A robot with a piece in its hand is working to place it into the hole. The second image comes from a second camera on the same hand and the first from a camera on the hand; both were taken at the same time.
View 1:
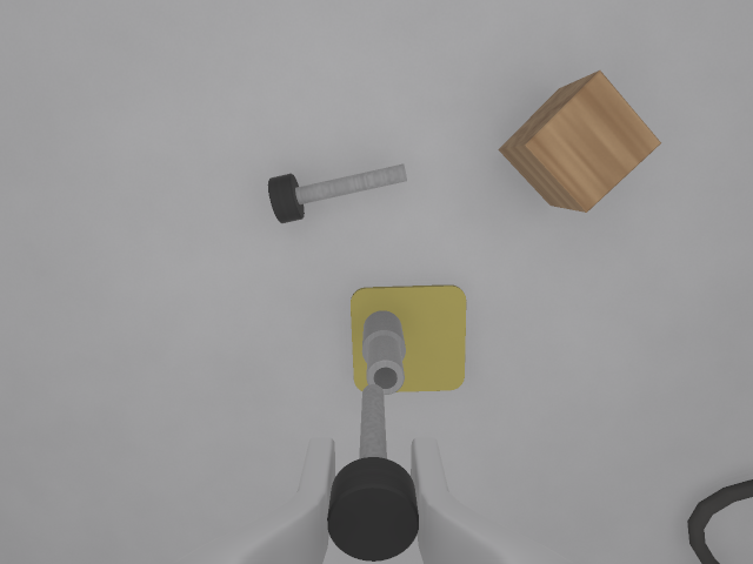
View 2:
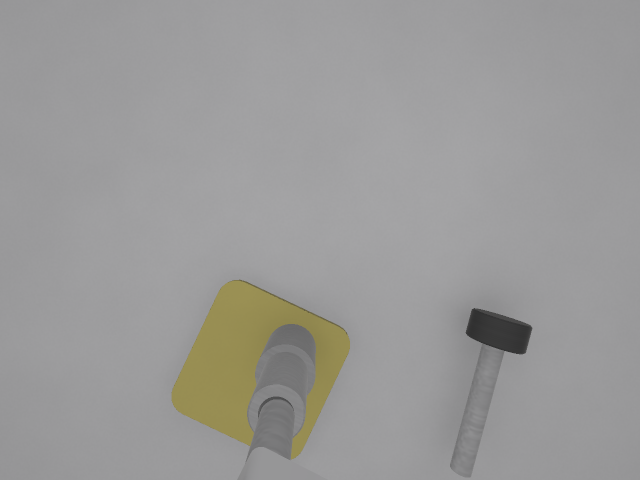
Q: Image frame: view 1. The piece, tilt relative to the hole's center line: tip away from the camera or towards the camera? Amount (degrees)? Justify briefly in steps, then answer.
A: If it were straight, the piece would be seen about 29° from end-on
It's seen about 29° from end-on
Its tail end leans 29 - 29 = 0°
So: 0 deg
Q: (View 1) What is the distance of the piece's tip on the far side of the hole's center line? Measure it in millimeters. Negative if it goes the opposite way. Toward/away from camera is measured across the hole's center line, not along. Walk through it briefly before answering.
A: View 1: tip at [373, 394], hole at [385, 378]
View 2: tip at [277, 416], hole at [276, 414]
Let g be the gap along the axis, d the offset away from view 1's camera, and s the offset to the right in view 1
s ≈ -4.1 mm
In view 1 it looks 4.5 mm out along the axis: 0.46 g + 0.89 d + 0.03 s = 4.5
In view 2 it looks 0.3 mm out along the axis: 0.45 g - 0.19 d + 0.87 s = 0.3
Solving: g = 8.9 mm, d = 0.6 mm
So: 0.6
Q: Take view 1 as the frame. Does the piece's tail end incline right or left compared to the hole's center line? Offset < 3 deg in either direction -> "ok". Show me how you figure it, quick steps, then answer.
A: Tip at [373, 394]
50 mm back along its center line: [373, 523]
If it were straight, that would be at [372, 526]
The difference has a component of 0.4 px right
At about 5.21 px/mm, that's 0.4 / 5.21 = 0.1 mm
Its tail end leans asin(0.1 / 50) = 0° that way
So: ok
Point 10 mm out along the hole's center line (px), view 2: [269, 441]
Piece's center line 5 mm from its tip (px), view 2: [274, 431]
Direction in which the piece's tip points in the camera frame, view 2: [-0.01, -0.01, 1.00]
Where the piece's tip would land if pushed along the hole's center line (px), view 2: [281, 395]
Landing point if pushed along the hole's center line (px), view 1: [373, 380]
